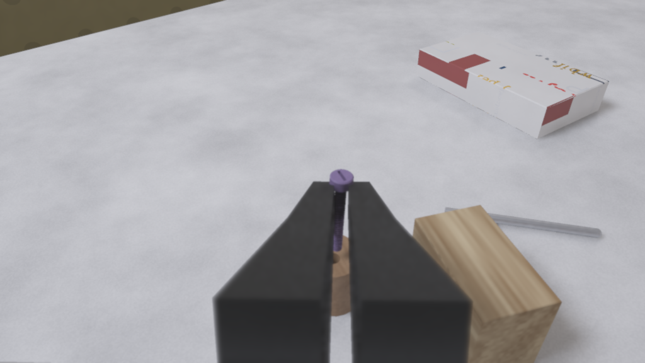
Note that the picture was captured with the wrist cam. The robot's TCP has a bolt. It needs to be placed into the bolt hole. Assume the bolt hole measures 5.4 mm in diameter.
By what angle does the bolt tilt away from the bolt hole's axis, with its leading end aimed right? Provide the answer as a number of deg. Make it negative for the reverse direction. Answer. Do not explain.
-3

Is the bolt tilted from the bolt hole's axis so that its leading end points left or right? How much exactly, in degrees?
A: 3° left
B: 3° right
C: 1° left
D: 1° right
A

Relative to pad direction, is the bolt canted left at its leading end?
yes
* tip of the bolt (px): (336, 247)
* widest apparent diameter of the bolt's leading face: 11 px
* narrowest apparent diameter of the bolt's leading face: 8 px
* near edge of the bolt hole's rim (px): (332, 263)
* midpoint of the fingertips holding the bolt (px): (341, 198)
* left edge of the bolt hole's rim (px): (325, 258)
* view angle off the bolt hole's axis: 43°
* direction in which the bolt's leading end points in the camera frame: [-0.03, 0.77, 0.63]
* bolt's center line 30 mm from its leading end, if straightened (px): (336, 181)
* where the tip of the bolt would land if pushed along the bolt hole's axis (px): (336, 258)
